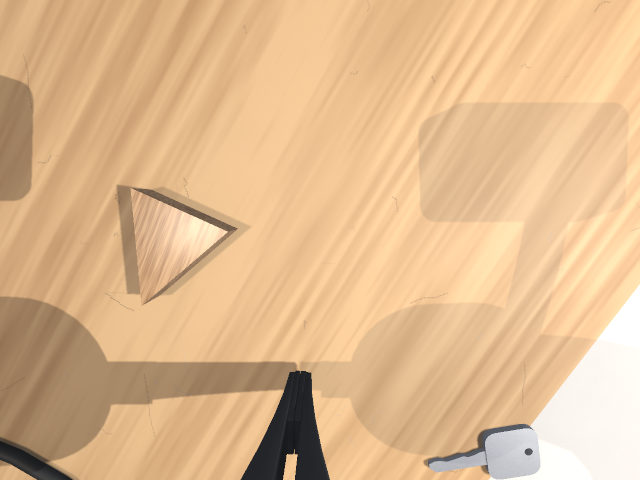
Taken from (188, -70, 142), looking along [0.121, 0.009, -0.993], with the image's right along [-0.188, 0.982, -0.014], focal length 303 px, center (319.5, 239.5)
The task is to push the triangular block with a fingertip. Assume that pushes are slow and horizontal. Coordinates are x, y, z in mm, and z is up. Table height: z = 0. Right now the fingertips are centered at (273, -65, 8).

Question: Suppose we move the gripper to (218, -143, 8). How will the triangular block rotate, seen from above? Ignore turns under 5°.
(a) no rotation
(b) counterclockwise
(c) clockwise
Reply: c
